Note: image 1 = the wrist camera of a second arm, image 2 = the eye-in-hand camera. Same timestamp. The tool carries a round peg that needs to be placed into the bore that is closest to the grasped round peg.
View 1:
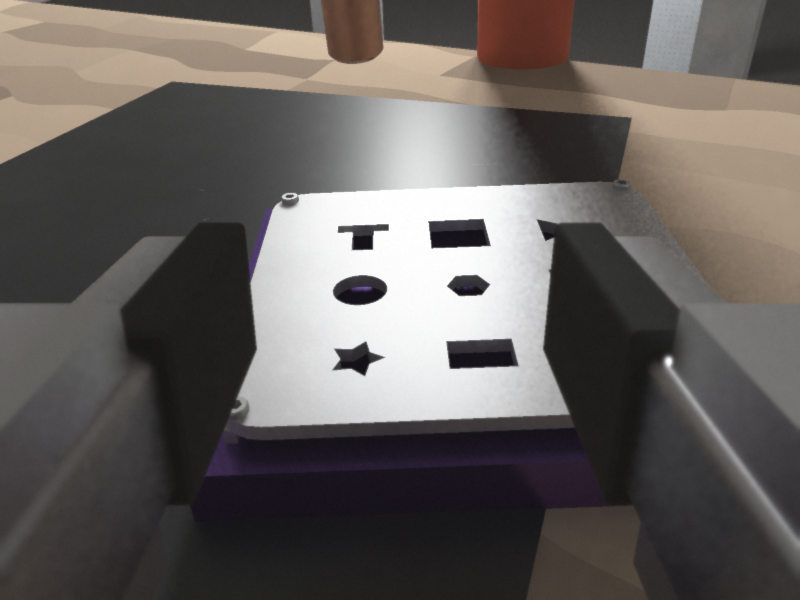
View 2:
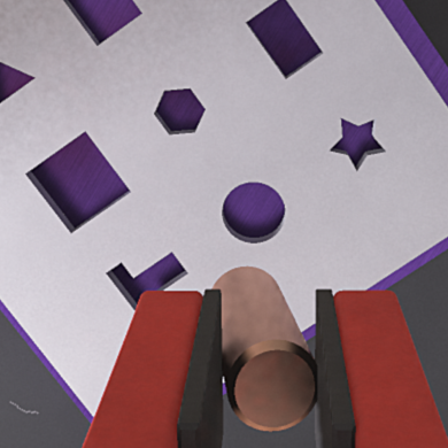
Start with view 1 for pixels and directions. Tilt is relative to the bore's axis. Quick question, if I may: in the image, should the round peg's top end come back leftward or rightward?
It should come back 2° rightward.
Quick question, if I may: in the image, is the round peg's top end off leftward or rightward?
It is off 2° leftward.
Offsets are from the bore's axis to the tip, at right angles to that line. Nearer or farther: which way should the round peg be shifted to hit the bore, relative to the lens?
Farther
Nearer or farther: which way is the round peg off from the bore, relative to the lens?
Nearer
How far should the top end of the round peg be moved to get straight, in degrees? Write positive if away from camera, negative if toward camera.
+9°
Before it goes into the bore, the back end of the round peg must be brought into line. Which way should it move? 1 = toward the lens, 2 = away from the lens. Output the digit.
2
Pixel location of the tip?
x=356, y=53
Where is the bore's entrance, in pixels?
x=360, y=289
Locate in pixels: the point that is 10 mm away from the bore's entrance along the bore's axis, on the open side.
x=357, y=260
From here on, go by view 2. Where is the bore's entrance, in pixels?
x=253, y=212
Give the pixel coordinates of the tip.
x=244, y=300
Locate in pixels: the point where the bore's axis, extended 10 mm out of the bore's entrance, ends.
x=252, y=225
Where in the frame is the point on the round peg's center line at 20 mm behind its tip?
x=259, y=344
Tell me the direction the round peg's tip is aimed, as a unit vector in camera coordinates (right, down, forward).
[-0.13, -0.11, 0.99]
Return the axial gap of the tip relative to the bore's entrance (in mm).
66.6
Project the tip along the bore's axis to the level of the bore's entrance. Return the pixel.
x=253, y=195
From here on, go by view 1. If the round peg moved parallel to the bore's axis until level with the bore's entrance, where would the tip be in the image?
x=373, y=294
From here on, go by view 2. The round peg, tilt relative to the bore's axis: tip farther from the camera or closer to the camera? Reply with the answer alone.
farther
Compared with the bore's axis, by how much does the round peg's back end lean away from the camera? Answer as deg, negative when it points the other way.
-4
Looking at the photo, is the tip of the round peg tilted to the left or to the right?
To the left.
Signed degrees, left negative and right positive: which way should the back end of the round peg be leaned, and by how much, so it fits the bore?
-8°
